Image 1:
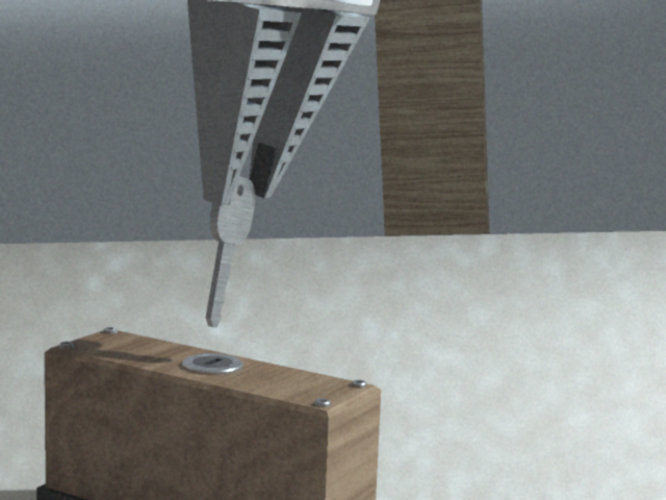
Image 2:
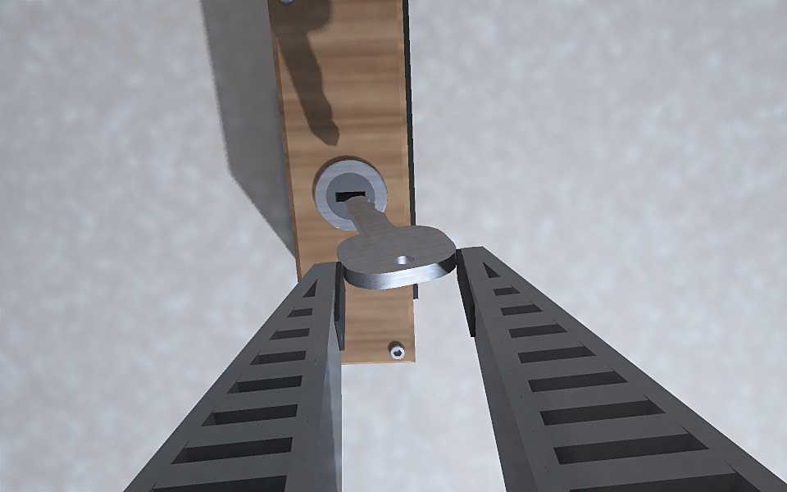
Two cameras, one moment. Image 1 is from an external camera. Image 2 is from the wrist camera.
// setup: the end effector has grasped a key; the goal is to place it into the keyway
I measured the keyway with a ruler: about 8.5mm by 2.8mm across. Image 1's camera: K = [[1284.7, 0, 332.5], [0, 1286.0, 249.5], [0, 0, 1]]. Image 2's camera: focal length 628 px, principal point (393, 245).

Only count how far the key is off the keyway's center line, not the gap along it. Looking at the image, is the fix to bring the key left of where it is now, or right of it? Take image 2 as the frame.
The fix is to bring it left.
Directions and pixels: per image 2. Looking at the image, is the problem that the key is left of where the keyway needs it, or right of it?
It's right of it.
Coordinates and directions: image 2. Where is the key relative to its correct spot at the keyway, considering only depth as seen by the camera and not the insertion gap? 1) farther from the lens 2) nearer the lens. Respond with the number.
2
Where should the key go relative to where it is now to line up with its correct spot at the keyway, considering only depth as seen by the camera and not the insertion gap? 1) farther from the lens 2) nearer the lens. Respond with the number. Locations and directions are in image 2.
1
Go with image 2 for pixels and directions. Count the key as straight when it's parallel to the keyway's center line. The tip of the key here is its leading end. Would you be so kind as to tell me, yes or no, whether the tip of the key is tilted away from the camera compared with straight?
Yes
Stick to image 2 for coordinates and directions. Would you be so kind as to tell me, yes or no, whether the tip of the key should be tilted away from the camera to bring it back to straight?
No
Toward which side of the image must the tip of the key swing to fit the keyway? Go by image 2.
Right
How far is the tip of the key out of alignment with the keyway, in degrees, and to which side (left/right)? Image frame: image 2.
14 degrees, left
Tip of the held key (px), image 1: (212, 327)
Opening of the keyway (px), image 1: (212, 361)
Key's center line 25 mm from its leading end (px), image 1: (225, 255)
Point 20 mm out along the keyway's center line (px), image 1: (213, 305)
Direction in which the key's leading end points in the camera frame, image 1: [-0.17, 0.99, -0.02]
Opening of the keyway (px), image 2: (350, 196)
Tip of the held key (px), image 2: (357, 200)
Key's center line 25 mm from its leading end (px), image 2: (378, 230)
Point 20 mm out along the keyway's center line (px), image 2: (344, 219)
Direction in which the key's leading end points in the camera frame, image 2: [-0.25, -0.34, 0.91]
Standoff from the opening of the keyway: 11.4 mm
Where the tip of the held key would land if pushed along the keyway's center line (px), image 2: (359, 188)
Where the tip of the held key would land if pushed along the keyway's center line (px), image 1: (211, 358)
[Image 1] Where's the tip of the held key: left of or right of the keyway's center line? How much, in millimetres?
0.3 mm left
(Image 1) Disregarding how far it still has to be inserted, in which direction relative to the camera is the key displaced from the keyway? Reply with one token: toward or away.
away
